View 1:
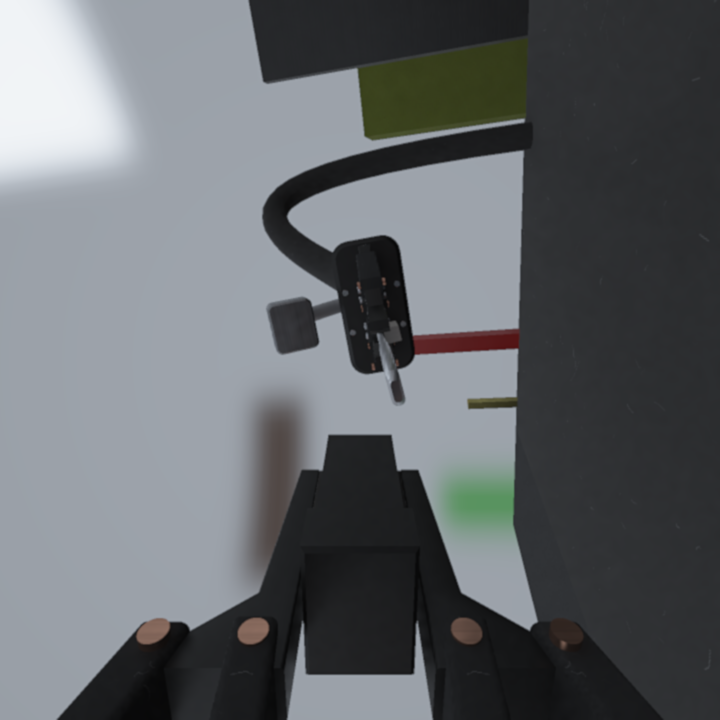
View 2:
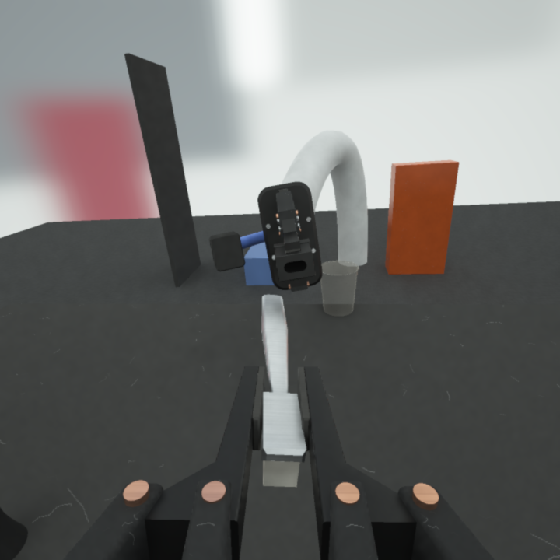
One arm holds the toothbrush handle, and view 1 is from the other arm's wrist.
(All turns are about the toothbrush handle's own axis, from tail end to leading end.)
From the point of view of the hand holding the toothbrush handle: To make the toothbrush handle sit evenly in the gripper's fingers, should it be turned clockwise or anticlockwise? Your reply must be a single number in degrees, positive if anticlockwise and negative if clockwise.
5.1
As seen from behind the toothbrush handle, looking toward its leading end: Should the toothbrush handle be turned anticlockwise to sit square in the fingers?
yes
